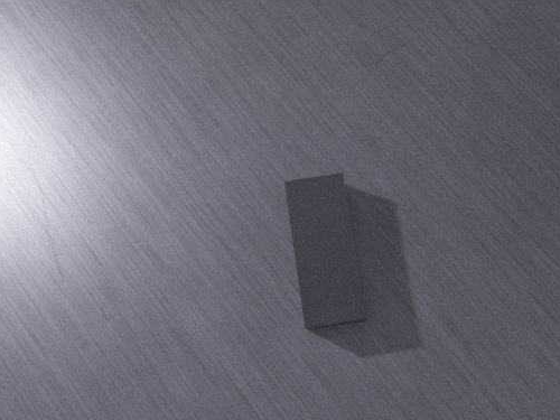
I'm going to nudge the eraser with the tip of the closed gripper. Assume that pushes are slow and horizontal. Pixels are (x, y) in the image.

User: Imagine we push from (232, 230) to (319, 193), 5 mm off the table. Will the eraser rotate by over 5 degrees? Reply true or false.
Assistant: true

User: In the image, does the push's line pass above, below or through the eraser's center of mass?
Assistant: Above it

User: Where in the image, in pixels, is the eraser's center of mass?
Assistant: (325, 251)

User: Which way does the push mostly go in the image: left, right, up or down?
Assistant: right
